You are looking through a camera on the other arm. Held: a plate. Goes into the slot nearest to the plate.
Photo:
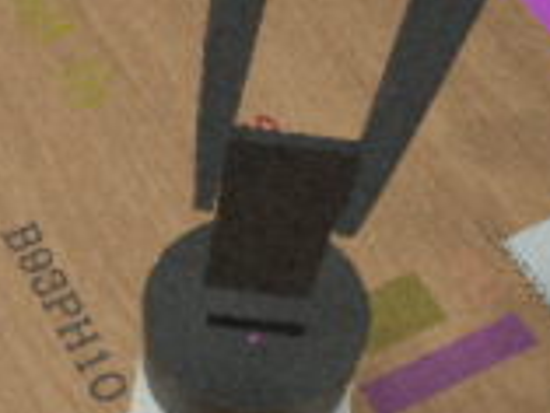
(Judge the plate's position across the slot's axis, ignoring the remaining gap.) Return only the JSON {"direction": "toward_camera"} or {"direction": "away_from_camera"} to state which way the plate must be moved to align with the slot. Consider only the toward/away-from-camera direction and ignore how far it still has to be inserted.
{"direction": "away_from_camera"}
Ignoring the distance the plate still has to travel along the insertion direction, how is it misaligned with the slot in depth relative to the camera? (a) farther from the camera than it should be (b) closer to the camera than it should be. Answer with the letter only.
b
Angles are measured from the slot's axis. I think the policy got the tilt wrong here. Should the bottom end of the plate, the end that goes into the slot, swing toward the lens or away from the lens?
away
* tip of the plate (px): (256, 287)
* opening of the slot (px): (255, 325)
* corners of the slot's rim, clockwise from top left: (207, 313), (304, 324), (303, 337), (205, 325)
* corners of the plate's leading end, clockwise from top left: (203, 275), (309, 288), (309, 300), (202, 287)
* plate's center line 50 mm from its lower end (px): (289, 158)
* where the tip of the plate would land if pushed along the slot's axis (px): (246, 339)
